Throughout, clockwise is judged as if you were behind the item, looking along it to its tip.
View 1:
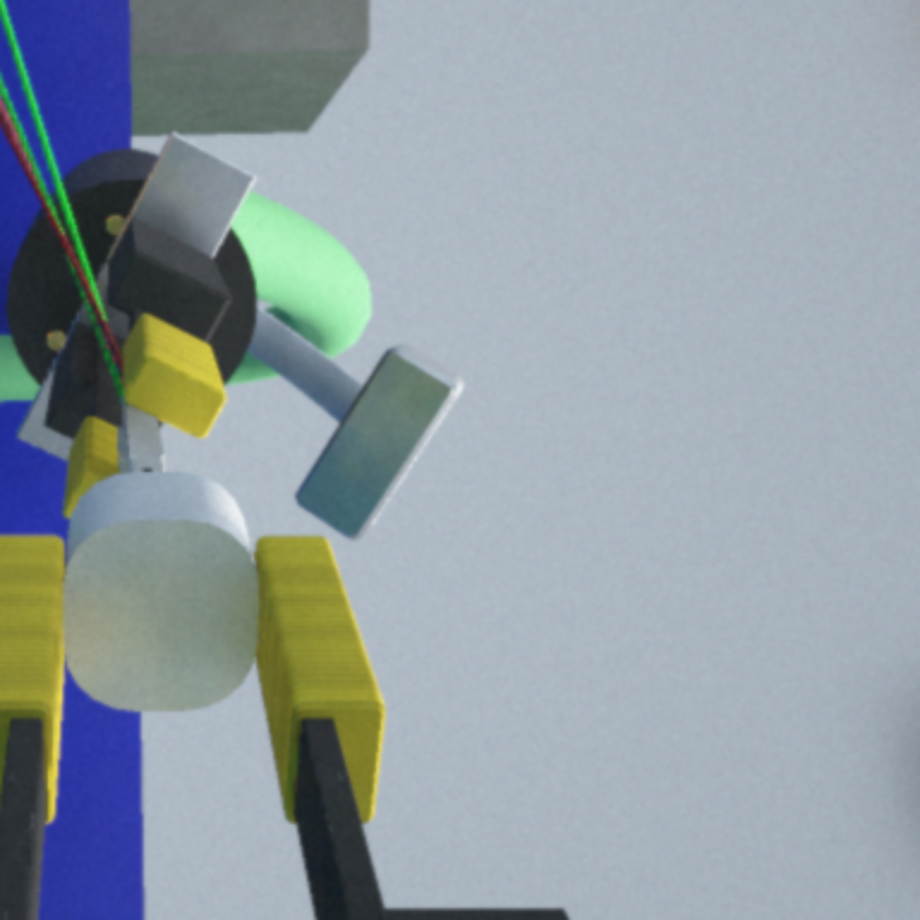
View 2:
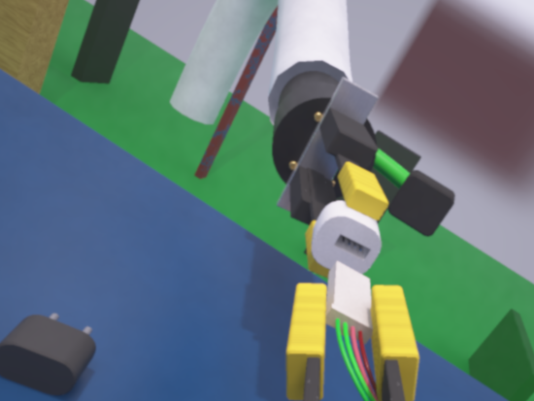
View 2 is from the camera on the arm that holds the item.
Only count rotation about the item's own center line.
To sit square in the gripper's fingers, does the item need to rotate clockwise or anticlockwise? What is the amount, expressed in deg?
30° anticlockwise

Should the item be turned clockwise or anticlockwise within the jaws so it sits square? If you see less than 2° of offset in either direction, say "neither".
anticlockwise
